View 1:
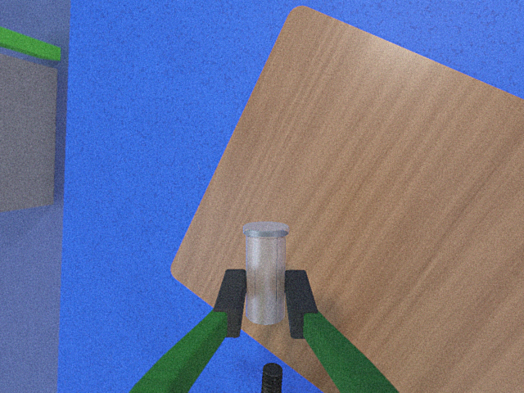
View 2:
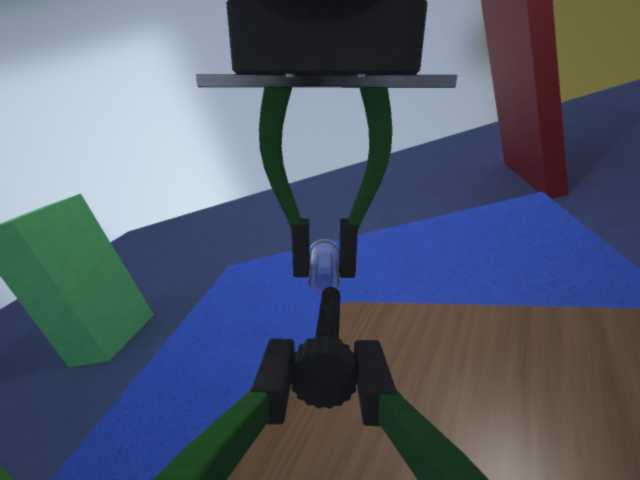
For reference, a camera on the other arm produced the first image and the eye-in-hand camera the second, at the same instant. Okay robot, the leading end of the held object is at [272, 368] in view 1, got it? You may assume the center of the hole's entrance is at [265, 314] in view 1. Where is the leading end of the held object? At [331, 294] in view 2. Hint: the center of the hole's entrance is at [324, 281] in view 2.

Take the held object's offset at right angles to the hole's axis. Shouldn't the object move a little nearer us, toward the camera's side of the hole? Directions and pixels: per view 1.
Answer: No

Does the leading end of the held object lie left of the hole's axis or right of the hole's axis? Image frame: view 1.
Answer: right

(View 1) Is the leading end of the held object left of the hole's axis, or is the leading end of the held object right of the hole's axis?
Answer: right

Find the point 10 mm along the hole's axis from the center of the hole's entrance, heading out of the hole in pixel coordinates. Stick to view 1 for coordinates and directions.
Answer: [265, 333]

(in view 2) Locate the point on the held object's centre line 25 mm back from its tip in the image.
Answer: [328, 319]

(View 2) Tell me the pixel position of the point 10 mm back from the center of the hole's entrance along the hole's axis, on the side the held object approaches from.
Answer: [324, 289]

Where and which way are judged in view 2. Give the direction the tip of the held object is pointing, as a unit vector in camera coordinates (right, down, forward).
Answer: [0.07, -0.31, 0.95]

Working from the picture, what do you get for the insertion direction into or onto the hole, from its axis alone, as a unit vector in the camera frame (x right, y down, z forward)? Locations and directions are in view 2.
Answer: [0.02, -0.35, 0.93]

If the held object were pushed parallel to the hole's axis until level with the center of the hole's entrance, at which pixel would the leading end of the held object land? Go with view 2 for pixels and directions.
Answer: [330, 273]

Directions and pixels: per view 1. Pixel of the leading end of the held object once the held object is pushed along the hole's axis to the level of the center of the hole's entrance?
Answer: [273, 320]
